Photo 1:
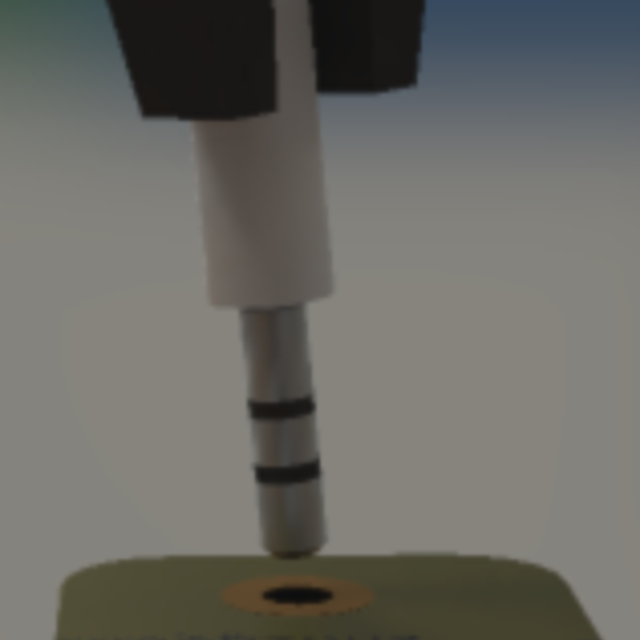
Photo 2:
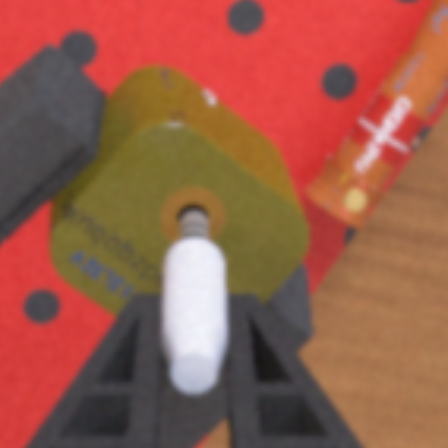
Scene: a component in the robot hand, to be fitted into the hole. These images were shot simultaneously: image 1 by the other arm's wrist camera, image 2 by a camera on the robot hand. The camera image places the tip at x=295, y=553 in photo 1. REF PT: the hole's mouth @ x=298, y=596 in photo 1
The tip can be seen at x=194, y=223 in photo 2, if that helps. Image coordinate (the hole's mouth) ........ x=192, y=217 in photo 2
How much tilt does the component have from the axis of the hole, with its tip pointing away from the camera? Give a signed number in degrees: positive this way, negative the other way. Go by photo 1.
1

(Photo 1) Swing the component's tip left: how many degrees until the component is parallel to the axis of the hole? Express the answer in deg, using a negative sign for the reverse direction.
6

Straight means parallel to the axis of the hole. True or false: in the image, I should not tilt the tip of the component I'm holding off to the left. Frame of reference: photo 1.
False
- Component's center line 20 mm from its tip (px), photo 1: x=260, y=184
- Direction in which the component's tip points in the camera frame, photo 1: [0.09, 0.98, 0.17]
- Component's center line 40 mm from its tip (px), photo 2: x=194, y=367
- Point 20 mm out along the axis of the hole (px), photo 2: x=207, y=289
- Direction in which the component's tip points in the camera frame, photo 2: [0.00, -0.29, 0.96]
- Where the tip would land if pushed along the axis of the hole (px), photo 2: x=192, y=216
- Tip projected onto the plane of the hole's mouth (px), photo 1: x=295, y=595
